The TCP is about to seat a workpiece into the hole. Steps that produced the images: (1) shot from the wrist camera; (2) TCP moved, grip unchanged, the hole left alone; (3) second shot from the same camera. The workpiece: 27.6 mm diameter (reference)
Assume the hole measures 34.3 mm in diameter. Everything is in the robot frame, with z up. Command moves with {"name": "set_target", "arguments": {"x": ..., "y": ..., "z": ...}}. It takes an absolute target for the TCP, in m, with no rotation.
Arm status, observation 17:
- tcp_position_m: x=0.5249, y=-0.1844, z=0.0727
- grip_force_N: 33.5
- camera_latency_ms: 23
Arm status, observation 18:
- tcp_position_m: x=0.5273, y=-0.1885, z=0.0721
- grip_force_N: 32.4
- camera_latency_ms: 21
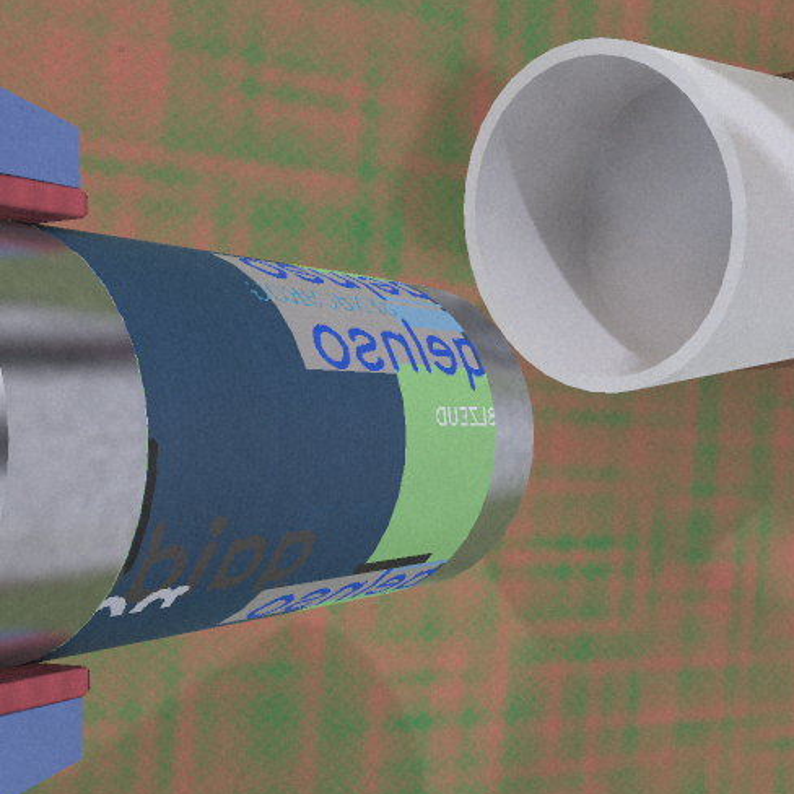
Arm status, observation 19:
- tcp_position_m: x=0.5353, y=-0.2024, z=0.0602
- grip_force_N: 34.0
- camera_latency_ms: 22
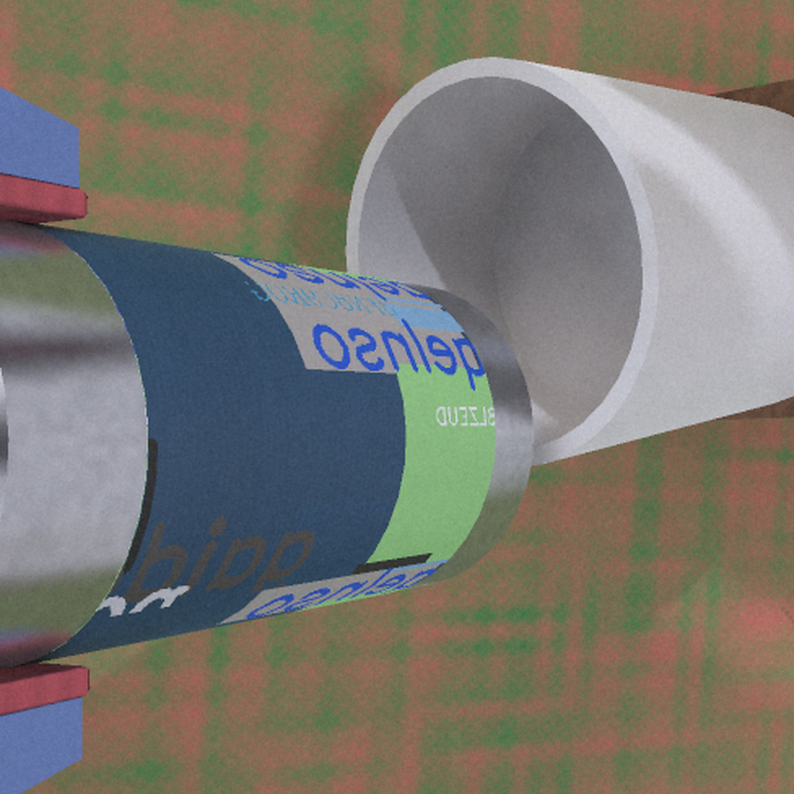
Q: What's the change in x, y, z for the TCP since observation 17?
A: x=0.0104, y=-0.0180, z=-0.0125
